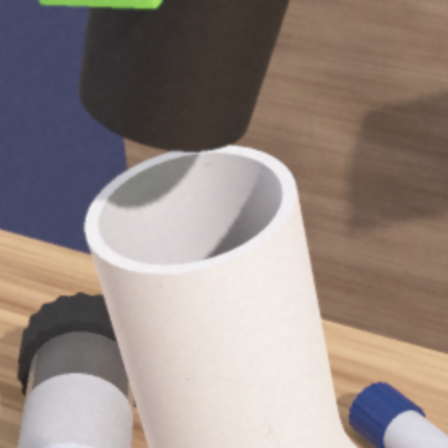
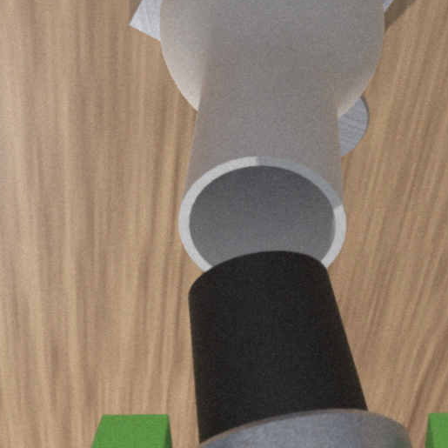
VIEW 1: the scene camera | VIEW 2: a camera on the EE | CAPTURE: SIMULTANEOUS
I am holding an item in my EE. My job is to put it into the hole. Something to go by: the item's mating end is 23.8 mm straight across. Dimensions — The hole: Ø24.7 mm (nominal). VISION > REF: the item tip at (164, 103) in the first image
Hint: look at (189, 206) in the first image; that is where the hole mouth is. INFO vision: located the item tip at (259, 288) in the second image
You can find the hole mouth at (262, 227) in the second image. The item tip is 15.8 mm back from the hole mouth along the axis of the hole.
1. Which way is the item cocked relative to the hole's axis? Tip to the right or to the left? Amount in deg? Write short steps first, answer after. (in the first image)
Tip at (164, 103)
10 mm back along its center line: (180, 32)
If it were straight, that would be at (147, 33)
The difference has a component of 32.4 px to the right
At about 8.31 px/mm, that's 32.4 / 8.31 = 3.9 mm
Its back end leans asin(3.9 / 10) = 23° that way, so its tip points to the left
Answer: 23° left
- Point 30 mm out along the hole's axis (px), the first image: (140, 1)
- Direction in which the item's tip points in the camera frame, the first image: [-0.20, 0.75, 0.63]
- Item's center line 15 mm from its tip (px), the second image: (275, 379)
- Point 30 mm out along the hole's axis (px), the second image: (256, 354)
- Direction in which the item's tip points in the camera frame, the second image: [-0.18, -0.81, 0.56]
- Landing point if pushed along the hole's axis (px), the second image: (262, 227)
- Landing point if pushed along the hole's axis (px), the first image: (189, 206)
